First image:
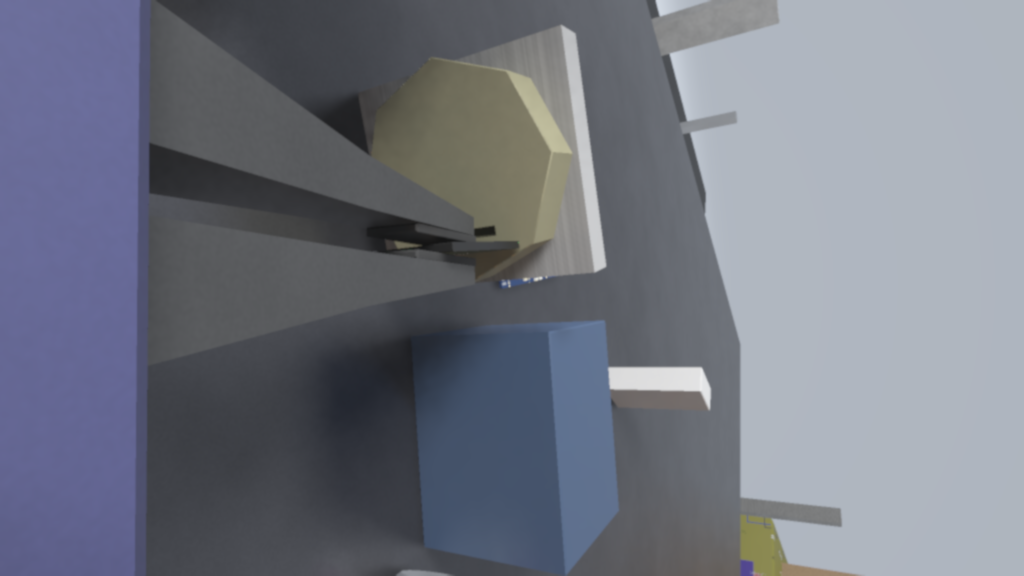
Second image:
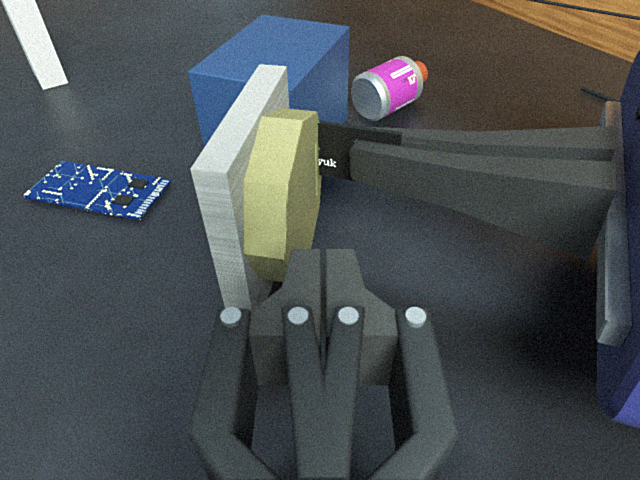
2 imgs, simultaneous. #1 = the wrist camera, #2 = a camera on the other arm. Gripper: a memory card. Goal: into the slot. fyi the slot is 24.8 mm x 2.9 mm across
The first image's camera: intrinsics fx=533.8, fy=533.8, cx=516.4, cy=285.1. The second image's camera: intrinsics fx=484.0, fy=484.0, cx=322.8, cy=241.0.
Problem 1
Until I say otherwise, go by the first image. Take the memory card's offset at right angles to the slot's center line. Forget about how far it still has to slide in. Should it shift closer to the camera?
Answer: No

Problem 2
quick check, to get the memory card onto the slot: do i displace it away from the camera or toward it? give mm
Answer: away from the camera, 7.0 mm

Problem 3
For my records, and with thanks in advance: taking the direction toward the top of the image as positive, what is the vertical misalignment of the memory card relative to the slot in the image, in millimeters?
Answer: -5.1 mm

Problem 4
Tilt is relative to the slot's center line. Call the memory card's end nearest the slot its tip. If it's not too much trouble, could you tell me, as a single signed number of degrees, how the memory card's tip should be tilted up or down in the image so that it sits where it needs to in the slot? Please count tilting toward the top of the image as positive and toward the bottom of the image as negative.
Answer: +6.0°

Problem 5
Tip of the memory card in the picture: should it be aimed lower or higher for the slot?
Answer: higher
